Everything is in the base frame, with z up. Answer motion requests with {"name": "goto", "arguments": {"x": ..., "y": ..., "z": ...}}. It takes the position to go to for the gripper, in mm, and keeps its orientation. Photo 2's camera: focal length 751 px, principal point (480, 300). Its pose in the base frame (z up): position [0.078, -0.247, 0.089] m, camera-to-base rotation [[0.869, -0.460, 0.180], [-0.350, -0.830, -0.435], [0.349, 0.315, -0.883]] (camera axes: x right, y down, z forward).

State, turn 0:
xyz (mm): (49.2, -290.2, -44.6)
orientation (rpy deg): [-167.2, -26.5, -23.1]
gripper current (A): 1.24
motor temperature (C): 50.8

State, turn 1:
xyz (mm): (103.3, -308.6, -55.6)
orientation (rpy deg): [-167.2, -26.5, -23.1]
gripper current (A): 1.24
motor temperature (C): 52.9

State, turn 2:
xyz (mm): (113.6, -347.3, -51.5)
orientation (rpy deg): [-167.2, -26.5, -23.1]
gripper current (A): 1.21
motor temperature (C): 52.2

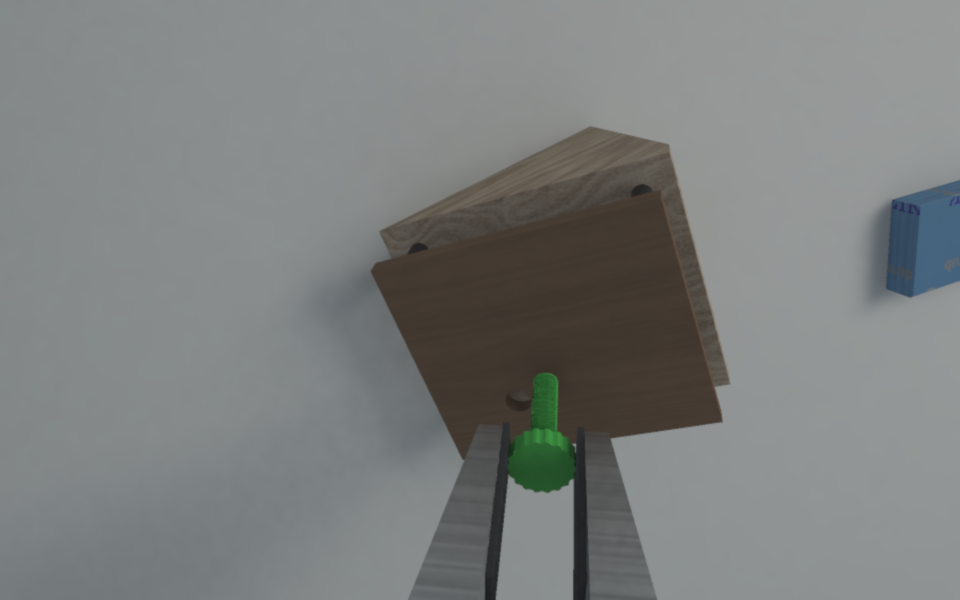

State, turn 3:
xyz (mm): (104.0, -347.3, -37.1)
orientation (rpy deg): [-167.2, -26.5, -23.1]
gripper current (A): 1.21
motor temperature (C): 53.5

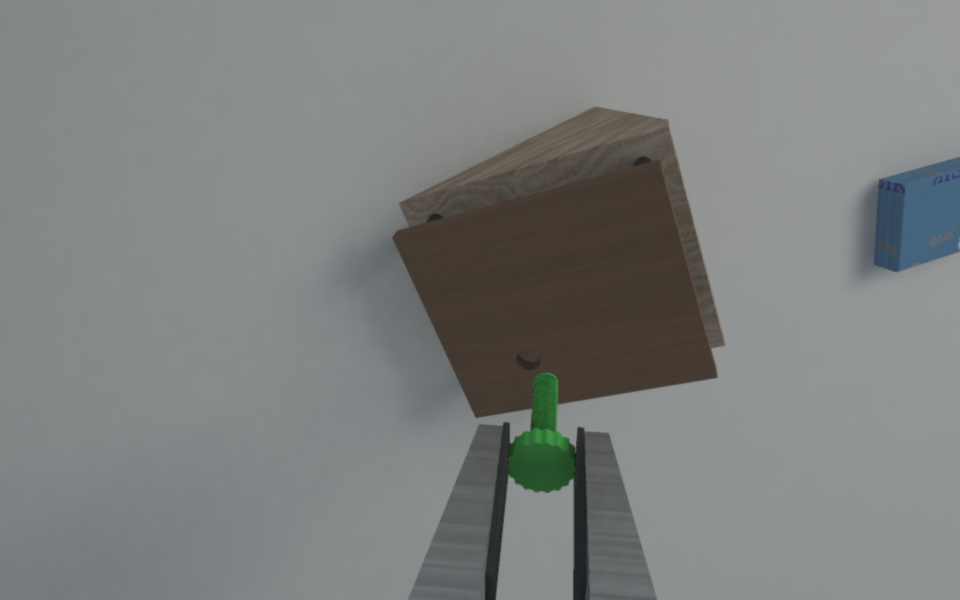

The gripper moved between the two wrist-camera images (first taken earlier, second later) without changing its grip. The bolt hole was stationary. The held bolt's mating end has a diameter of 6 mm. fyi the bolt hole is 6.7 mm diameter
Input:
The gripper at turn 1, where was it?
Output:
(103.3, -308.6, -55.6)
